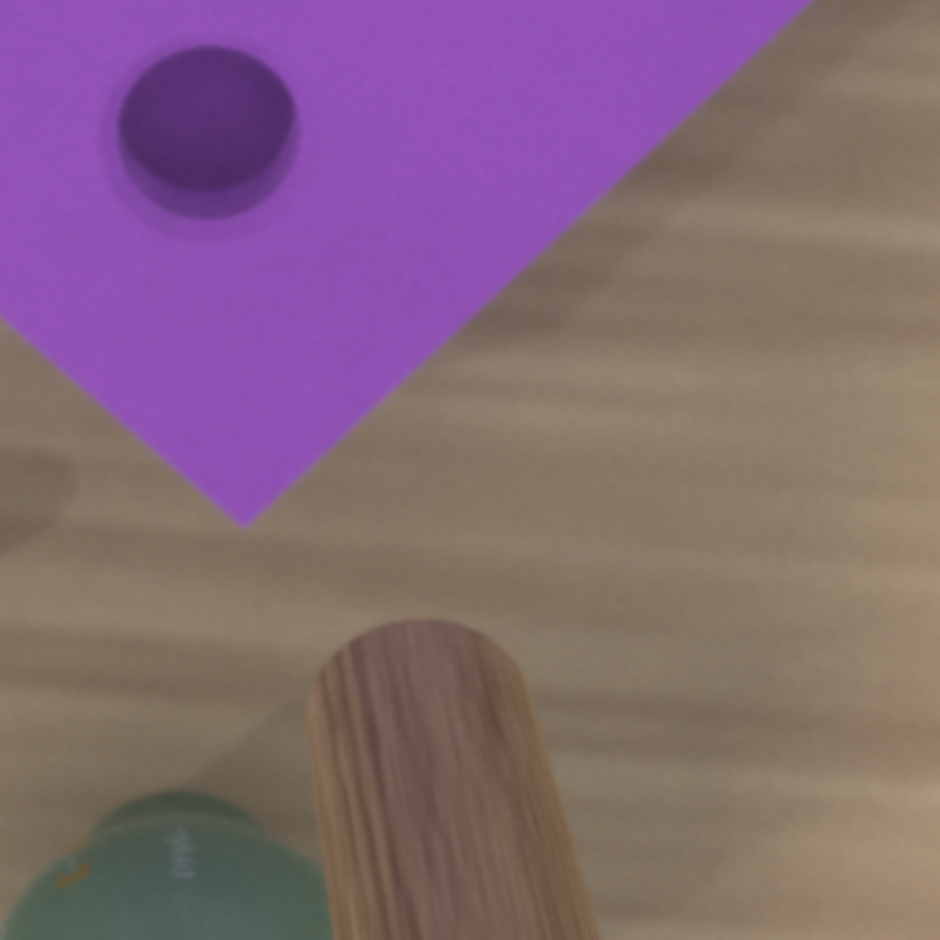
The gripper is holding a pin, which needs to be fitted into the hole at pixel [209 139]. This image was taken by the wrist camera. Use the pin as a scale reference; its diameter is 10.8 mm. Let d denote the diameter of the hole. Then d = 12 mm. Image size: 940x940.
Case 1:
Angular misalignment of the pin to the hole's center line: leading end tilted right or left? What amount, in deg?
0°
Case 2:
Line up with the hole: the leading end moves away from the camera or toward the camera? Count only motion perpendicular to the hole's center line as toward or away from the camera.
Toward
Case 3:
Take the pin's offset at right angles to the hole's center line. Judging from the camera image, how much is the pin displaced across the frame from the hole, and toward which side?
6.0 mm toward the right
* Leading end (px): (418, 718)
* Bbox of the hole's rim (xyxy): [117, 52, 300, 225]
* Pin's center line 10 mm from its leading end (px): (442, 832)
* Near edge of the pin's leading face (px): (402, 619)
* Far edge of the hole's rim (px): (224, 224)
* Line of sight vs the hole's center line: 18°
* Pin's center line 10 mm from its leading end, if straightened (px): (442, 832)
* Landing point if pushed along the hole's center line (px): (328, 294)
